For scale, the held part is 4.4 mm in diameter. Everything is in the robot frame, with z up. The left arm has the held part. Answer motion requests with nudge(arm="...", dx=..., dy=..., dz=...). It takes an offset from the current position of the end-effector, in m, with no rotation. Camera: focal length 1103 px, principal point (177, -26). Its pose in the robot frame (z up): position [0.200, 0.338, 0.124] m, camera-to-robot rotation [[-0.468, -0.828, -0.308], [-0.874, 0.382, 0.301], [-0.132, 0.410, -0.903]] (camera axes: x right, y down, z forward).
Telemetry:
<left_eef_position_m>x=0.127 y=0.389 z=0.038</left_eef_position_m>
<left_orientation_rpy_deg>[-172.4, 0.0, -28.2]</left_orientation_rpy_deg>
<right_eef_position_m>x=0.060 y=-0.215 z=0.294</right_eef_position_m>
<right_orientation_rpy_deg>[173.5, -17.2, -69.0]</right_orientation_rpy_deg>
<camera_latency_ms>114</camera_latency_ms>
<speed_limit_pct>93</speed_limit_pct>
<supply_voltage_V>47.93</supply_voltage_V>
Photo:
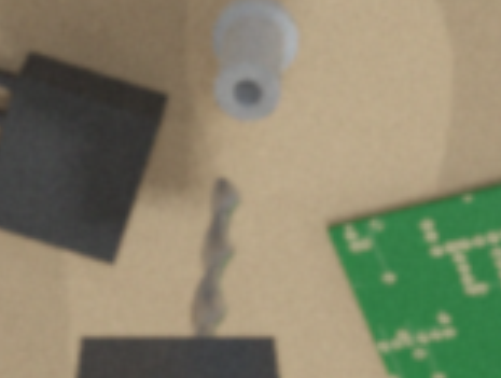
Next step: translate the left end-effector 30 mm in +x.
nudge(arm="left", dx=0.030, dy=0.000, dz=0.000)
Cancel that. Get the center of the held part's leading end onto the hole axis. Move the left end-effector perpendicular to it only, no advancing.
nudge(arm="left", dx=0.001, dy=-0.001, dz=0.000)
